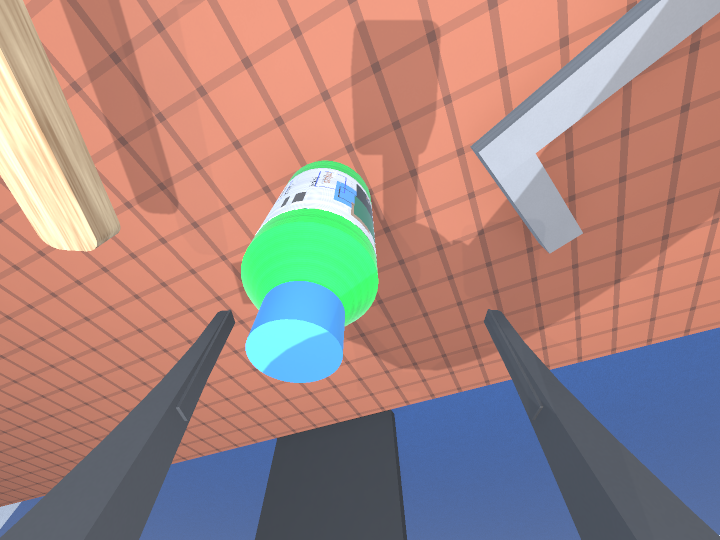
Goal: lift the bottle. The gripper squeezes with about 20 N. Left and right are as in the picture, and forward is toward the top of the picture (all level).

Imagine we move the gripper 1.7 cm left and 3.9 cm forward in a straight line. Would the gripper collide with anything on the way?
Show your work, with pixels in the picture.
Path of the gripper's tip: (359, 315) to (303, 220)
Height above the table: 8.7 cm to 8.7 cm
Nothing is in the way.
Answer: No.
